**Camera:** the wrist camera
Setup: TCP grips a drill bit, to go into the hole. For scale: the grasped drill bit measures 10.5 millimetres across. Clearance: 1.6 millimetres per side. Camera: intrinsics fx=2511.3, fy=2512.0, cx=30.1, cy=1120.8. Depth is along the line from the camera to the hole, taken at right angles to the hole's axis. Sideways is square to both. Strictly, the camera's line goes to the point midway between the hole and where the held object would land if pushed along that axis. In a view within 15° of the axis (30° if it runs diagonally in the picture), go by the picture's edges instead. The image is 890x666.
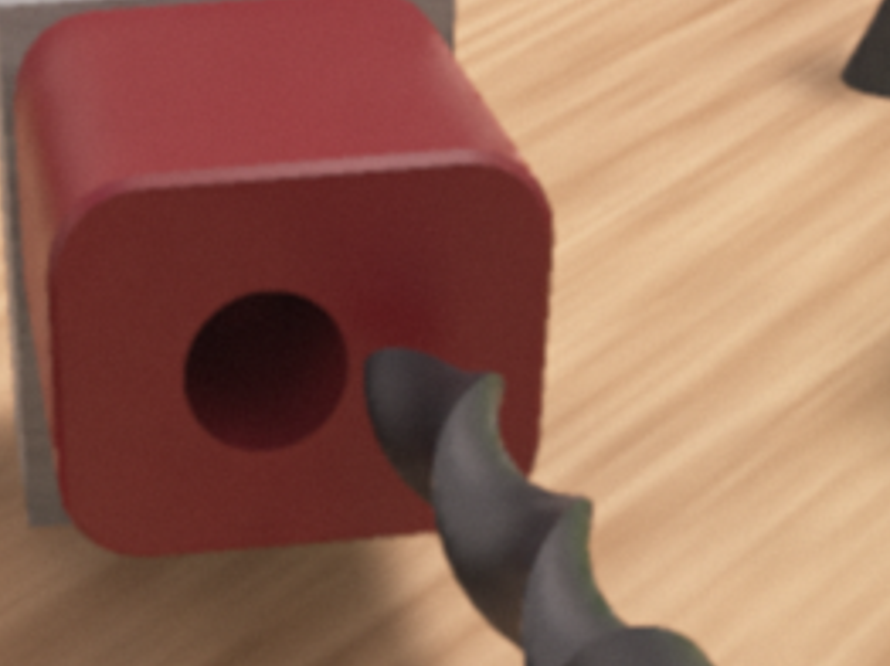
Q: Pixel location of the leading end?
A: (421, 384)

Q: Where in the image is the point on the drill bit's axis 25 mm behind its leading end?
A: (494, 495)

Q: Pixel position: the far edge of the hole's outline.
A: (296, 443)

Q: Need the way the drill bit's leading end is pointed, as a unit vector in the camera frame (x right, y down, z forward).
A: [-0.08, -0.56, 0.83]

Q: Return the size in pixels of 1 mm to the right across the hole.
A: 12.5

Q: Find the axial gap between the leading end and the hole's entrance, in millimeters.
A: 6.6 mm

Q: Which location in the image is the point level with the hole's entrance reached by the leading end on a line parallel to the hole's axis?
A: (406, 352)

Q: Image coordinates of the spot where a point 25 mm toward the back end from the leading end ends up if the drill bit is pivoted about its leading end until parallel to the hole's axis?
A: (485, 518)

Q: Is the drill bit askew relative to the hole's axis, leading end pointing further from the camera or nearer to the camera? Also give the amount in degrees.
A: further, 3.0°

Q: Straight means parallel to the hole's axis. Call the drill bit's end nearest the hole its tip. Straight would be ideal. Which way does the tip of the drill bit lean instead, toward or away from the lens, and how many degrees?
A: Away from the lens, 3.0°

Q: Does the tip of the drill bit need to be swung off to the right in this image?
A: Yes.

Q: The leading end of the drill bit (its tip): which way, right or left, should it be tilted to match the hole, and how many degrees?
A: Right, 2.6°

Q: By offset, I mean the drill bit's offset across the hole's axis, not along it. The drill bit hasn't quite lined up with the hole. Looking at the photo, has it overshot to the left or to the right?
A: It has overshot to the right.

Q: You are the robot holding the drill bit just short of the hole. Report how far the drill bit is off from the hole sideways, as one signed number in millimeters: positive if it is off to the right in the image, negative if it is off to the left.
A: +11.0 mm
